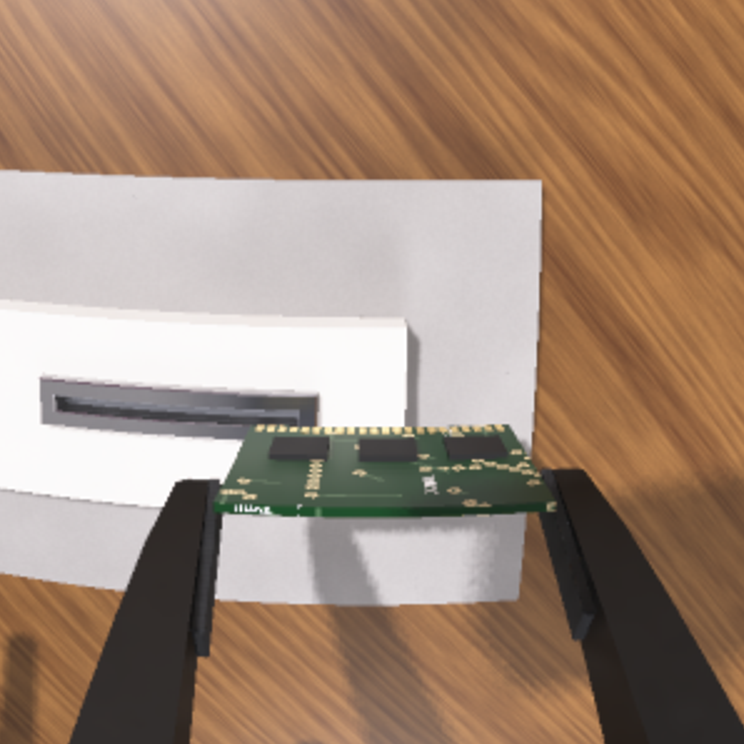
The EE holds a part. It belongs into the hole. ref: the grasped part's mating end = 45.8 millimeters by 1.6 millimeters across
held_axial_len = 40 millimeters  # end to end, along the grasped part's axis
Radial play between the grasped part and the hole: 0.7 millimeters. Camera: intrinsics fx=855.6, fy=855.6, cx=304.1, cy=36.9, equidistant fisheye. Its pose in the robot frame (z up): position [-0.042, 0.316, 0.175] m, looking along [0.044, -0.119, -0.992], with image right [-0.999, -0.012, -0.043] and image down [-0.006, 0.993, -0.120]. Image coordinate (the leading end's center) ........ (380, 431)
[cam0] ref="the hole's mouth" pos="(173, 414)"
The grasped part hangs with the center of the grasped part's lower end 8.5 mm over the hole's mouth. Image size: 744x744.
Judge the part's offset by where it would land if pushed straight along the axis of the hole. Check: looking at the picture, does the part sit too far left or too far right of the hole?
Too far right

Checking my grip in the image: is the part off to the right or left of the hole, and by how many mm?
Right, 37.4 mm

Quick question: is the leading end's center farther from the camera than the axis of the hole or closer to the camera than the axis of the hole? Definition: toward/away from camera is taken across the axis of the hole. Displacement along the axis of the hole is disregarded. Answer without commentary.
closer

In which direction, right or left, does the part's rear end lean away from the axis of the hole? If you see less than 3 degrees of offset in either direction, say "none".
none

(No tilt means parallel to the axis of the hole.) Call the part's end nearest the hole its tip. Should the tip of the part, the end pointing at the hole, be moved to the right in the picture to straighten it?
No

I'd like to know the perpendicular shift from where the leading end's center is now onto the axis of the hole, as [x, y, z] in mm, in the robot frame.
[38.5, 0.9, 0.0]

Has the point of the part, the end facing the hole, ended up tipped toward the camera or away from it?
Away from it

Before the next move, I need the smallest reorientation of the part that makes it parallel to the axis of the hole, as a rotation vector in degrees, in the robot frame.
[-3, -1, 0]
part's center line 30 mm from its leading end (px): (383, 488)
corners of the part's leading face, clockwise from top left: (253, 424), (506, 423), (506, 432), (253, 433)
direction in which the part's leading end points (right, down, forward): [0.07, 0.17, 0.98]
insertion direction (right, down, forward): [0.04, 0.12, 0.99]
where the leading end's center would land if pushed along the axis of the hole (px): (378, 416)
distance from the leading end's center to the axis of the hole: 38.5 mm
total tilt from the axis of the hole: 3 degrees
